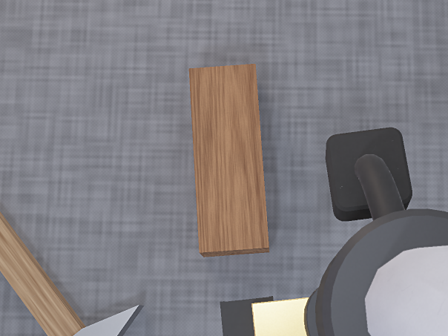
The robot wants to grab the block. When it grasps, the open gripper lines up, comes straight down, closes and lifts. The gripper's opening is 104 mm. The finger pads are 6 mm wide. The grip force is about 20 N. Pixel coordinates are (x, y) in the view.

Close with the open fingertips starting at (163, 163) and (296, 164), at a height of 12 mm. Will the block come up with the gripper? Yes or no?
Yes
